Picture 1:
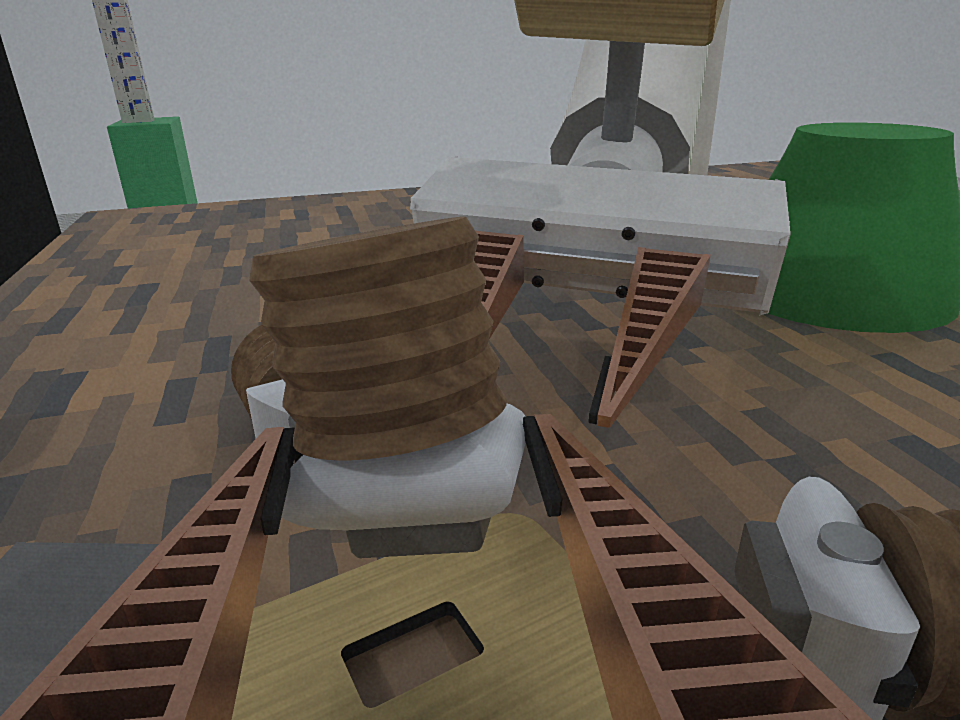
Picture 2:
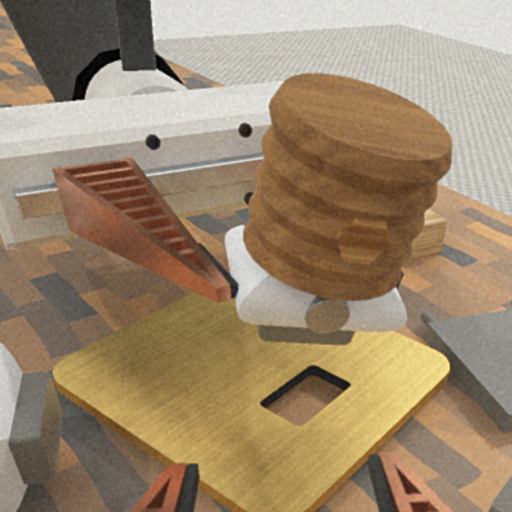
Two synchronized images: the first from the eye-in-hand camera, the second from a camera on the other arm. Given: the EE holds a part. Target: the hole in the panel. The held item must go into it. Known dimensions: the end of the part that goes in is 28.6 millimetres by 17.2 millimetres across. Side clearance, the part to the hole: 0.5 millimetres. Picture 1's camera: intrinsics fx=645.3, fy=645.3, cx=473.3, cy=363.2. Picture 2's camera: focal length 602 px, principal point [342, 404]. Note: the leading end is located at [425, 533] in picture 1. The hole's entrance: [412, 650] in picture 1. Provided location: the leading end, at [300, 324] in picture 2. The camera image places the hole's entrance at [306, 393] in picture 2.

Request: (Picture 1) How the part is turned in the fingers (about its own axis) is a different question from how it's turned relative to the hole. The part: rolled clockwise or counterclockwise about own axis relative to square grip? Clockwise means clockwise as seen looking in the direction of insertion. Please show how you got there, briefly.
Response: Across its leading end, its midline runs from [366, 537] to [487, 529]
Square in the fingers, that would run from [363, 547] to [487, 520]
So it's rolled about 17° clockwise
=> Clockwise
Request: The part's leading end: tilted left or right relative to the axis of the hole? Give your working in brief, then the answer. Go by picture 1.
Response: Leading end at [425, 533]
50 mm back along its center line: [376, 307]
If it were straight, that would be at [410, 318]
The difference has a component of 33.7 px left
At about 5.35 px/mm, that's 33.7 / 5.35 = 6.3 mm
Its tail end leans asin(6.3 / 50) = 7° that way, so its leading end points right
=> Right
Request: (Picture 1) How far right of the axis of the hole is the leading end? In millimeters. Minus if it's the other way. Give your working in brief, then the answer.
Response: Leading end at [425, 533], hole at [412, 650]
Gap along the axis ≈ 31.2 mm
Pushed straight in, it lands at [432, 636]
Its miss has a component of 21.2 px right
Scale that way ≈ 4.3 px/mm
Offset = 21.2 / 4.3 = 4.9 mm
=> 4.9
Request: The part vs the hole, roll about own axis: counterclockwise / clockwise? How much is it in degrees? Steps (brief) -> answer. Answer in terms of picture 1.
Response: Across its leading end, its midline runs from [366, 537] to [487, 529]
Matched to the hole, that would run from [366, 558] to [480, 510]
So it's rolled about 39° clockwise
=> Clockwise, 39°
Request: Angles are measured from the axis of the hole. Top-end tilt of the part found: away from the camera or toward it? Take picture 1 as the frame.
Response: The top end is tilted 13° away from the camera.
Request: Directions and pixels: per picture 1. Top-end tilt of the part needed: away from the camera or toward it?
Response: The top end needs tilting 13° toward the camera.
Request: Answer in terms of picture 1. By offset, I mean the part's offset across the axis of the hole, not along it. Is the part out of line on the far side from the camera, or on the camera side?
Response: On the far side from the camera, 3.1 mm.
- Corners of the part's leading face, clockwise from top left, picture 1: [378, 518], [492, 510], [480, 551], [353, 558]
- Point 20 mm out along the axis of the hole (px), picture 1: [406, 585]
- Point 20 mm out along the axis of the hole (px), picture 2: [308, 345]
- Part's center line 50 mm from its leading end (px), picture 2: [350, 171]
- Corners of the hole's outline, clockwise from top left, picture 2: [257, 403], [312, 363], [353, 384], [299, 427]
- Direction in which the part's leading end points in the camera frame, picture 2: [-0.29, 0.64, 0.71]
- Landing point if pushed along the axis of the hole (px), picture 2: [298, 403]
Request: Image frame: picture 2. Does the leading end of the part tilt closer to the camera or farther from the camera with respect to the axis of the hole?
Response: Farther
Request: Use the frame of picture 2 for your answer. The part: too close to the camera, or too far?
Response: Too close
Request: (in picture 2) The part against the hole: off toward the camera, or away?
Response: toward the camera
